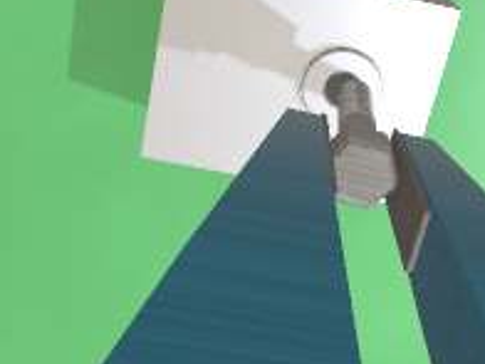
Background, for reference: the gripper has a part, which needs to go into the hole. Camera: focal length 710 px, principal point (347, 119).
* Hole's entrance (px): (342, 90)
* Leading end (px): (355, 95)
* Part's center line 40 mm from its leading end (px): (359, 171)
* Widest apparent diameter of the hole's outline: 36 px
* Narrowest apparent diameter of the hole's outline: 34 px
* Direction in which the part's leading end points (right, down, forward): [-0.01, -0.37, 0.93]
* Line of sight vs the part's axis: 20 deg
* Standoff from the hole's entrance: 1.2 mm
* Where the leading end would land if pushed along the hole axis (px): (354, 93)
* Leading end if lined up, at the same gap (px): (342, 91)

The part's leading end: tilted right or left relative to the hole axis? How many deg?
Right, 3 deg

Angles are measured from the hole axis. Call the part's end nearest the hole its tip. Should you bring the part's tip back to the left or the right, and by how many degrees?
The left, 3°

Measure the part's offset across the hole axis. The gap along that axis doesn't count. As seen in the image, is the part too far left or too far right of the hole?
Too far right

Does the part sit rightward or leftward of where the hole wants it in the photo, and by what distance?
Rightward, 2.6 mm
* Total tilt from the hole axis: 3 deg
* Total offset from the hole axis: 3.0 mm
